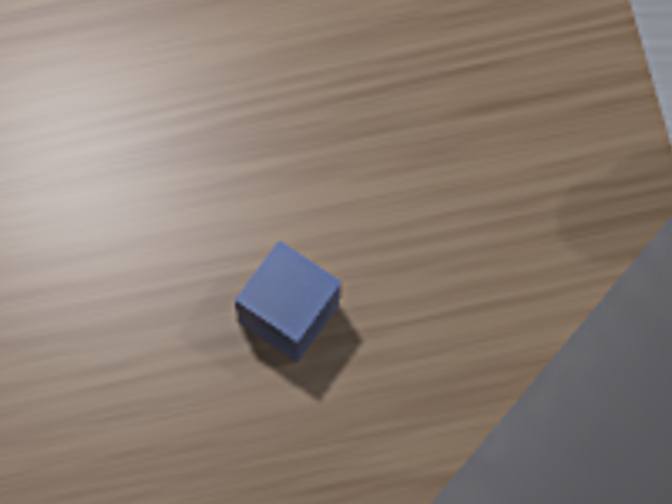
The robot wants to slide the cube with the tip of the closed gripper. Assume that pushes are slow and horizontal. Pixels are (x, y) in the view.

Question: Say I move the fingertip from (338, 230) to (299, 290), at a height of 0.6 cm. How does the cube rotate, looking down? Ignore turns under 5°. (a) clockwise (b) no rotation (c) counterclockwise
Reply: b
